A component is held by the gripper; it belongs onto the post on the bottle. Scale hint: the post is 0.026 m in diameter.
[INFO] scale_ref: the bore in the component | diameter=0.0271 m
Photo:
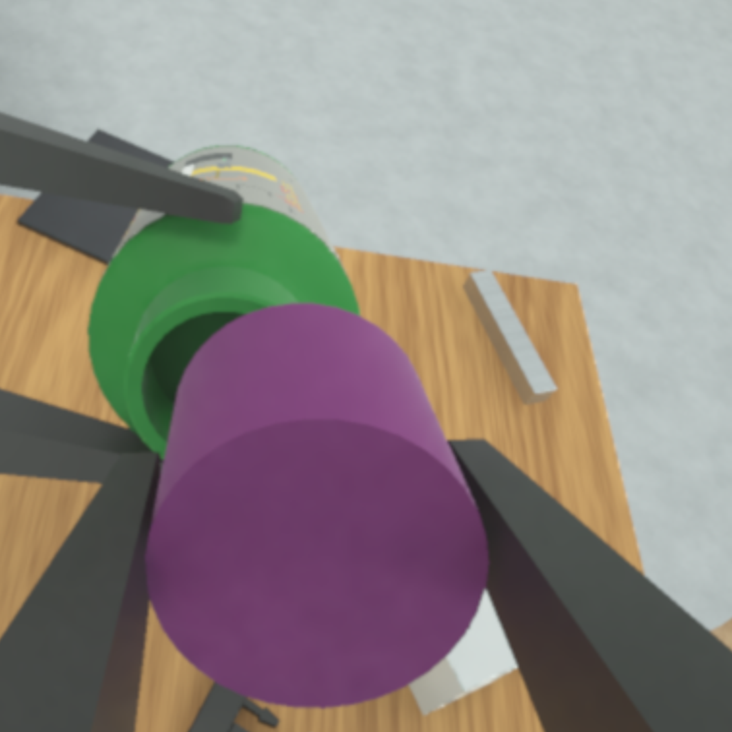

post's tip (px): [224, 389]
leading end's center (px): [299, 419]
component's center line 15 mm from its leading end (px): [306, 488]
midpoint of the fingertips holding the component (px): [302, 467]
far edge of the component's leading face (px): [307, 526]
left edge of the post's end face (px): [128, 398]
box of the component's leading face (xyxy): [175, 303, 424, 525]
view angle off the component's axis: 28.6 degrees
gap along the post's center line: 5.2 mm
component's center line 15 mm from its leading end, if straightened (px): [311, 482]
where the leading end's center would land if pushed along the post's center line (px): [296, 401]

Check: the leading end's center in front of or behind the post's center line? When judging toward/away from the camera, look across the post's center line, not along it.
behind

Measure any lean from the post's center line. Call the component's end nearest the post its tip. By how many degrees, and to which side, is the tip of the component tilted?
1.9° to the right

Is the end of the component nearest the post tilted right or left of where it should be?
right

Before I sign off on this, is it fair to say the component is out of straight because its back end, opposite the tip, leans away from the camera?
Yes

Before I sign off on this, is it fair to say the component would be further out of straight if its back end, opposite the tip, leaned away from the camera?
Yes
